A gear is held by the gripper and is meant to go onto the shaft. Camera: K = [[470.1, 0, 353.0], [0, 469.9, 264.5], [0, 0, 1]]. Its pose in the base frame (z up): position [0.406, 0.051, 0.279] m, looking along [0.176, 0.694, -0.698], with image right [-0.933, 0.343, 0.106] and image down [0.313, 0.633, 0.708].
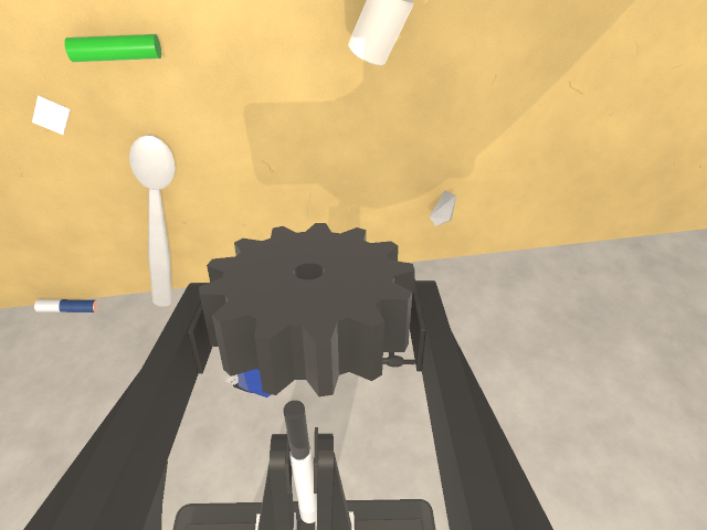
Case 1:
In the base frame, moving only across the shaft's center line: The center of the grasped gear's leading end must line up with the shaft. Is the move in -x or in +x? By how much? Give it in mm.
+x, 6.5 mm

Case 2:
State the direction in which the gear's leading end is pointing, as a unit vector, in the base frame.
[0.35, 0.91, 0.23]

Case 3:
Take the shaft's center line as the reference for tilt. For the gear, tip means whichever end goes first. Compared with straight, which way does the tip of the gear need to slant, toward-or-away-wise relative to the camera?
Away from the camera

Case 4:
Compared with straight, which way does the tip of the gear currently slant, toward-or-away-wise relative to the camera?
Toward the camera

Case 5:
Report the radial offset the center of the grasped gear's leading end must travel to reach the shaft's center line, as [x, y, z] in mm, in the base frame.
[6.5, -2.7, 4.8]

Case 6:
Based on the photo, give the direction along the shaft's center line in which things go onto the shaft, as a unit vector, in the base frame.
[0.35, 0.93, 0.04]

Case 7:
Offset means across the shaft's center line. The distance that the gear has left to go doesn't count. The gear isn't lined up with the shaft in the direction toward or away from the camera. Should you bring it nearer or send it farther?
Nearer
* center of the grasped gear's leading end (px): [312, 321]
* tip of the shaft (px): [293, 408]
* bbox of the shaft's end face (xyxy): [285, 401, 302, 415]
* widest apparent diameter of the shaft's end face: 17 px
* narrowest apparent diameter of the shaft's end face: 15 px
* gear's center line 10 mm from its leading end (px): [310, 287]
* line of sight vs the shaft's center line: 31°
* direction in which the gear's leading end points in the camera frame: [0.01, 0.85, 0.53]
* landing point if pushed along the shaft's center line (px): [318, 391]
